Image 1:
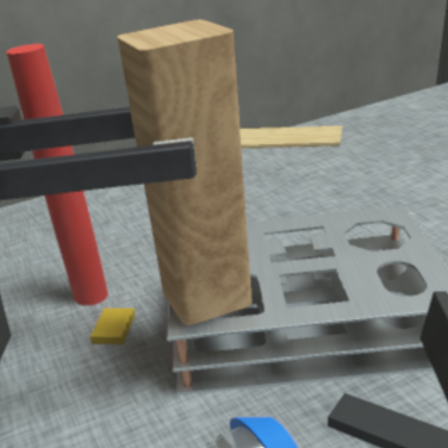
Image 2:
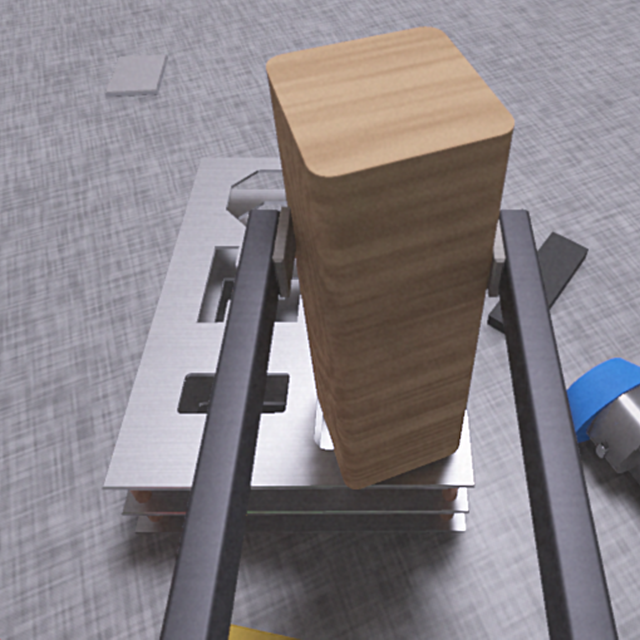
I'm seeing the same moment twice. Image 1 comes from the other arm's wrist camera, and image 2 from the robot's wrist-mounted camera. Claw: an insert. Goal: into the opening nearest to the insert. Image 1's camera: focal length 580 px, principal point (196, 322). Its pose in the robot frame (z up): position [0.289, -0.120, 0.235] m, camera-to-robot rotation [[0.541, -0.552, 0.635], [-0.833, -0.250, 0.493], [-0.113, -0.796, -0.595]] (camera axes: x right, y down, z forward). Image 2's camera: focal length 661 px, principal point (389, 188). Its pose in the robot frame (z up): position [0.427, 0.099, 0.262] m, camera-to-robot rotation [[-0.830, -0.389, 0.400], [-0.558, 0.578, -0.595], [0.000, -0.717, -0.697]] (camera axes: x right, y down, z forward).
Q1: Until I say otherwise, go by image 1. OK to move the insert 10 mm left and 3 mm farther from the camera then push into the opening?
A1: No. That move goes the wrong way. Twist the insert 20° clockwise, as seen from its rear end. Move the insert 10 mm right and 3 mm farther from the camera. Then push it straight in.
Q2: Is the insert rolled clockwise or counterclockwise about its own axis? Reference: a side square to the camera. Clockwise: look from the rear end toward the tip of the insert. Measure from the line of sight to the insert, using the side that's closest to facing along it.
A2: counterclockwise
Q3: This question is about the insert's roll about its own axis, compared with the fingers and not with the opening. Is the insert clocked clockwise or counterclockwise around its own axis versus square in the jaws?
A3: counterclockwise
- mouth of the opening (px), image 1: (225, 296)
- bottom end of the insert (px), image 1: (206, 296)
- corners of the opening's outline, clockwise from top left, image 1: (189, 281), (257, 273), (265, 313), (190, 321)
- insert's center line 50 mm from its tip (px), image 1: (194, 204)
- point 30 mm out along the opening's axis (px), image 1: (220, 244)
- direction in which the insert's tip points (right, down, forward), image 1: [0.11, 0.80, 0.59]
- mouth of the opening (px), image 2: (374, 392)
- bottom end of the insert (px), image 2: (386, 415)
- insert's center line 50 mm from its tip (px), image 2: (385, 319)
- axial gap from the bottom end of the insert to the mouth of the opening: 3 mm
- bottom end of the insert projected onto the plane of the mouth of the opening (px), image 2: (386, 420)
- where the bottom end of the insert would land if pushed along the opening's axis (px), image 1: (206, 302)
